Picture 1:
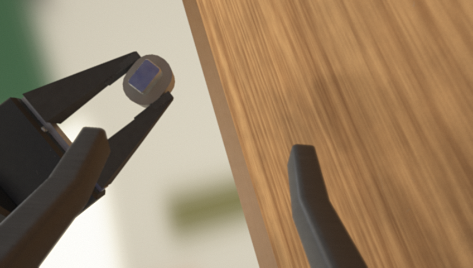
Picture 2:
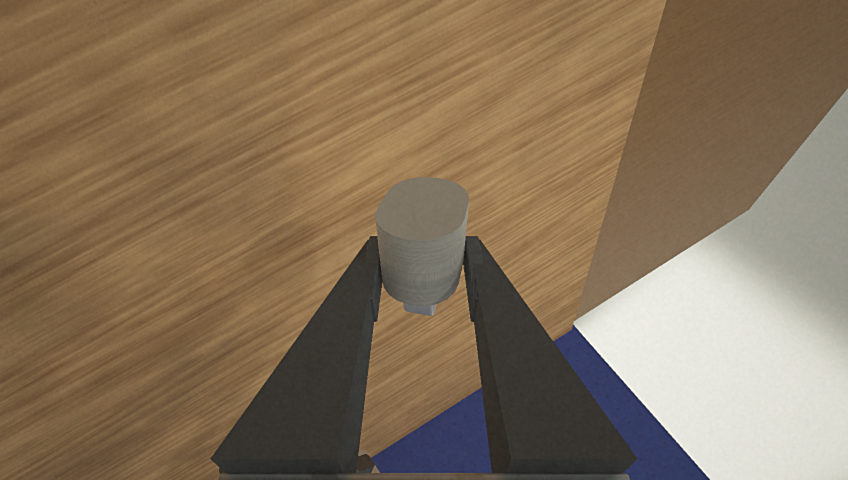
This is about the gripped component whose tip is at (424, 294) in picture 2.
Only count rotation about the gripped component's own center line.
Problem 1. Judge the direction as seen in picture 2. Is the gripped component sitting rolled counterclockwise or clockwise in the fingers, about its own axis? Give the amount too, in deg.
clockwise, 13°

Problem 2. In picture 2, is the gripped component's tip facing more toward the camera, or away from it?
away

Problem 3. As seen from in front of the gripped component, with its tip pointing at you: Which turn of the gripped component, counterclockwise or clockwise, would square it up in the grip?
clockwise

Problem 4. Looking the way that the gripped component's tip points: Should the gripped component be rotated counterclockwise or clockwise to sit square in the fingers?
counterclockwise
